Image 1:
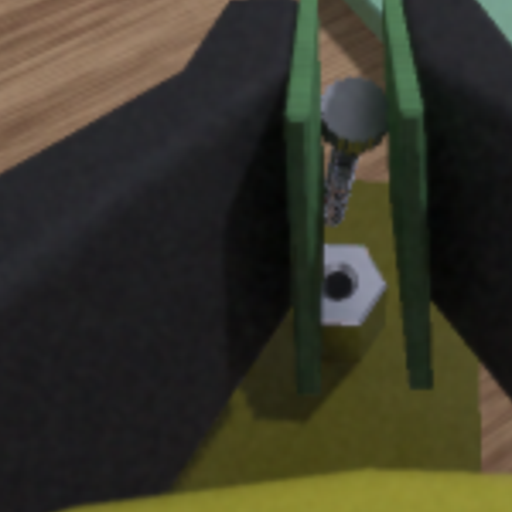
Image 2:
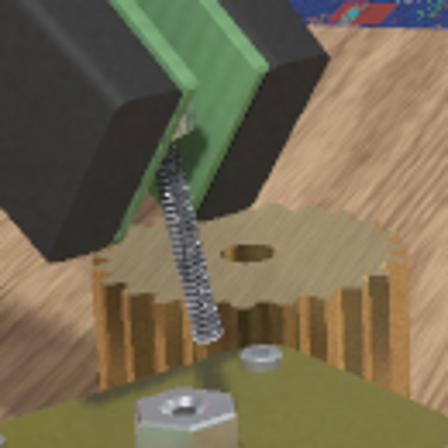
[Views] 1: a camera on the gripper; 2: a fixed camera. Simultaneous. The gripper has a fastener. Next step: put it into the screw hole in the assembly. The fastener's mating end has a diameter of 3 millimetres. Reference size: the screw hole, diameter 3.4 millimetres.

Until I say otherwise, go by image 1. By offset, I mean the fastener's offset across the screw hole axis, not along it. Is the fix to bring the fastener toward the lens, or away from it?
Toward the lens, 3.4 mm.
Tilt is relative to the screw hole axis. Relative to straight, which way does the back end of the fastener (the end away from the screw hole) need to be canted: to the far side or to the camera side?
Far side
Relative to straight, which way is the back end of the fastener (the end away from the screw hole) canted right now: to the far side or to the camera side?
Camera side
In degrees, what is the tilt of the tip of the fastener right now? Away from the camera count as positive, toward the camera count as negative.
+8°
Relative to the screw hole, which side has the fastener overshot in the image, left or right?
Left
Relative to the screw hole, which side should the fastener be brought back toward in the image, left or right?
Right
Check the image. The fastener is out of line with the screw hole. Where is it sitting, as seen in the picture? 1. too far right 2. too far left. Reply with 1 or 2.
2
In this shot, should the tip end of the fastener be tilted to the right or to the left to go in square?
It should be tilted to the right.
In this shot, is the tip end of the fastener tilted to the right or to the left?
It's tilted to the left.
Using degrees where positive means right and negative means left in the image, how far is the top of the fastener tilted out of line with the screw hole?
6°
